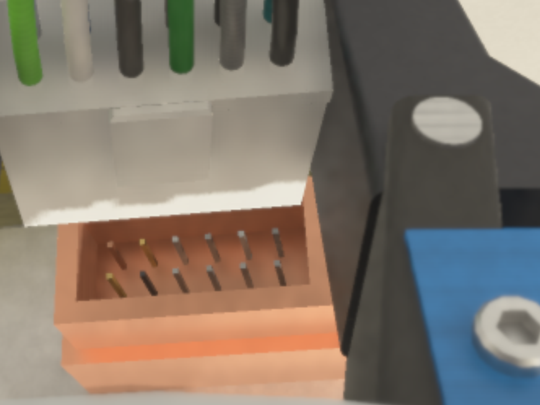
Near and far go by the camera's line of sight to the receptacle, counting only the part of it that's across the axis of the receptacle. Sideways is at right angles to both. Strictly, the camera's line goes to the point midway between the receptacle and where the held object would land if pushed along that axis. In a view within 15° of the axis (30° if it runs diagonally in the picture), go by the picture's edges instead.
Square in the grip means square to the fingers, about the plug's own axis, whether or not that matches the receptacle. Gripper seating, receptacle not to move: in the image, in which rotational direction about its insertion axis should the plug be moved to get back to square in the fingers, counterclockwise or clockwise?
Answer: Clockwise
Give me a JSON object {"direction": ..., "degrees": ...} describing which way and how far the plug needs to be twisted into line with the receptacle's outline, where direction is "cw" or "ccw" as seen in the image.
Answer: {"direction": "cw", "degrees": 4}
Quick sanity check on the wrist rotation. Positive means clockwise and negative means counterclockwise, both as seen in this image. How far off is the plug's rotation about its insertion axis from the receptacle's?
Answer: -4°
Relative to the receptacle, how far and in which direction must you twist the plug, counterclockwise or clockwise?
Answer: Twist it 4° clockwise.
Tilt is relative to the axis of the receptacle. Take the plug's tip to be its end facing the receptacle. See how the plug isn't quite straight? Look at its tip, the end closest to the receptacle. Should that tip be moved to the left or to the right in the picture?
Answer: Right
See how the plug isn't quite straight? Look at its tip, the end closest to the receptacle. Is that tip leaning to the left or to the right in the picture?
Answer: Left
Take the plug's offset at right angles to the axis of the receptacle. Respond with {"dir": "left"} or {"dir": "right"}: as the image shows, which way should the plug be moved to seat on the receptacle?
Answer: {"dir": "left"}
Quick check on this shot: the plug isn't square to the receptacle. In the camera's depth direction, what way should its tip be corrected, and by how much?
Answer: Toward the camera, 4°
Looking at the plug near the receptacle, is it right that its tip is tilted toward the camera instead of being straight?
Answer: No
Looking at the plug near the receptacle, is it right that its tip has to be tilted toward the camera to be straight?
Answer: Yes
